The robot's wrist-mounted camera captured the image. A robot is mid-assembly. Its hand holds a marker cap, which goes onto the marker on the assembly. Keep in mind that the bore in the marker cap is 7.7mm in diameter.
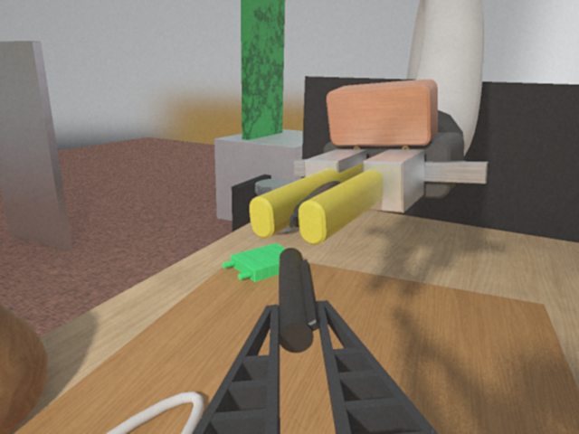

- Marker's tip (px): [291, 225]
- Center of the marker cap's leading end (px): [290, 258]
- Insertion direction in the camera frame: [0.31, -0.29, 0.91]
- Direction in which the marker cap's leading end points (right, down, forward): [-0.03, -0.29, 0.96]
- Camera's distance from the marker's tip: 17.6 cm
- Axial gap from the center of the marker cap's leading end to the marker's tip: 11.9 mm
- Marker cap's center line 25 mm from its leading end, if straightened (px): [268, 285]
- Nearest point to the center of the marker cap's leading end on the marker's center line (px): [281, 234]
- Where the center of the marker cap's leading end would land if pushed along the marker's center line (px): [299, 248]

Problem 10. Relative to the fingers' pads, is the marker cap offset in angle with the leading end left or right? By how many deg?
0.0°

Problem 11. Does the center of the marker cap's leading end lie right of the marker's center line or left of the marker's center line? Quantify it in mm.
3.7 mm right

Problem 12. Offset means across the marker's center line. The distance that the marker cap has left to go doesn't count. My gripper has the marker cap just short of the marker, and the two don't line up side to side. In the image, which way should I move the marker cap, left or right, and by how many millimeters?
Left, 3.7 mm

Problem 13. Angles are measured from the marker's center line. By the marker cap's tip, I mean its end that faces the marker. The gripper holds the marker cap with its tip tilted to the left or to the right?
The tip is tilted to the left.

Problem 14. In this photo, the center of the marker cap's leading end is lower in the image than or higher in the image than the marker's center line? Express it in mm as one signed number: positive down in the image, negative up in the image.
9.8
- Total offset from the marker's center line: 10.5 mm
